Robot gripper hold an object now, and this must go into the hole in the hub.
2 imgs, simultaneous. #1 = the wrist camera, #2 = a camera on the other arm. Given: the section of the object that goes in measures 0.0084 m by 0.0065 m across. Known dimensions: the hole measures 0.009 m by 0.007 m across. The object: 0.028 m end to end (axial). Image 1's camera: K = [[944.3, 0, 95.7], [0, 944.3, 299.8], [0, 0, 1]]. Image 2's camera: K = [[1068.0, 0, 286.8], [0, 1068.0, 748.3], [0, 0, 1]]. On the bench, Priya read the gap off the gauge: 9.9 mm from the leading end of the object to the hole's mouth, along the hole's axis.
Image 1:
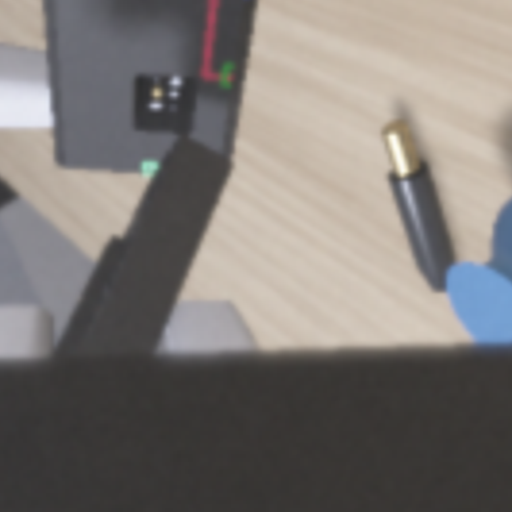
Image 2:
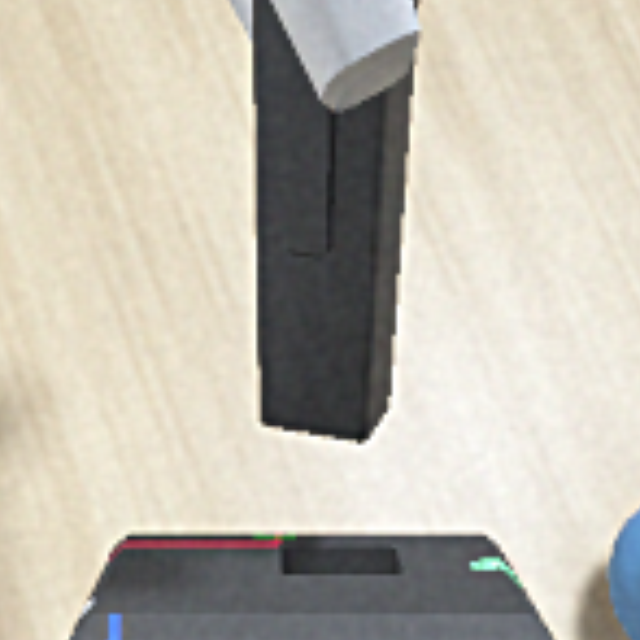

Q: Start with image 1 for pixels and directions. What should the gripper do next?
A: Tilt the object's tail end 16 degrees to the right, pivoting on its tip. Twist it 20 degrees anticlockwise, as seen from its tail end. Shift the object 4 mm to the left and 1 mm further from the camera. Then slide it straight in.
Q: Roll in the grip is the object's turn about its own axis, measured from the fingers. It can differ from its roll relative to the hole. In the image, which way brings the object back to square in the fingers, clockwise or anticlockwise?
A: anticlockwise
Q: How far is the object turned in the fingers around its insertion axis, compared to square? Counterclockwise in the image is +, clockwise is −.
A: -20°
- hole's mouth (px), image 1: x=164, y=105
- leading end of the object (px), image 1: x=193, y=167
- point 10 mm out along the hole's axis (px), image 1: x=157, y=173
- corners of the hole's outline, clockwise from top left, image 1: x=133, y=73, x=198, y=77, x=193, y=135, x=132, y=130
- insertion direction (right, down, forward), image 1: [0.11, -0.84, 0.54]
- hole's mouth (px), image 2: x=340, y=560
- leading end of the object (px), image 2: x=324, y=417
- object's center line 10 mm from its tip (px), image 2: x=328, y=279
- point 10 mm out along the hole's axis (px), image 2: x=343, y=425
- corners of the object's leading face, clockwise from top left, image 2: x=287, y=390, x=391, y=408, x=366, y=446, x=256, y=427
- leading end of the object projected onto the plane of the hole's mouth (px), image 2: x=322, y=546
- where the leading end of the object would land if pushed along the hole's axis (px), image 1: x=198, y=99
